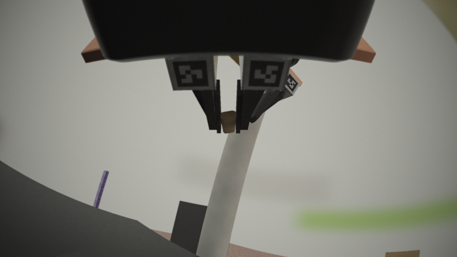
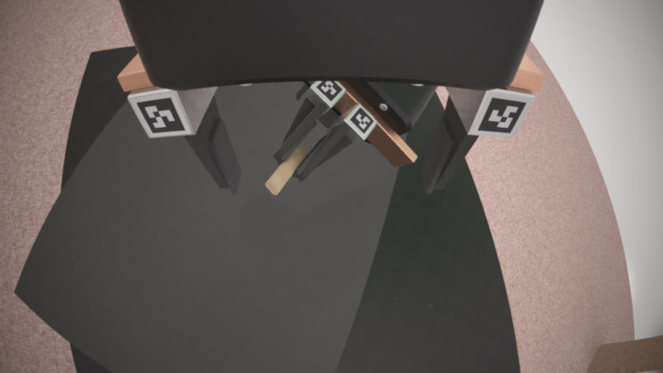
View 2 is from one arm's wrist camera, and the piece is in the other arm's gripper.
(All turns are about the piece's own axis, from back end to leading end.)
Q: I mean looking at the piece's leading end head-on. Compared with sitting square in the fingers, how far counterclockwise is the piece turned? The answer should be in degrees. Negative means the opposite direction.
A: -10
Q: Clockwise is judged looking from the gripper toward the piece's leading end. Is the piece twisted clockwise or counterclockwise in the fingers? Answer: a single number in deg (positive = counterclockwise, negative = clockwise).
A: 10
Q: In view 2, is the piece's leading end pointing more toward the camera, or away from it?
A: toward
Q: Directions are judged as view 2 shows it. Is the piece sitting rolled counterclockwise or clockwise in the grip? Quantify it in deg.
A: 10 deg clockwise
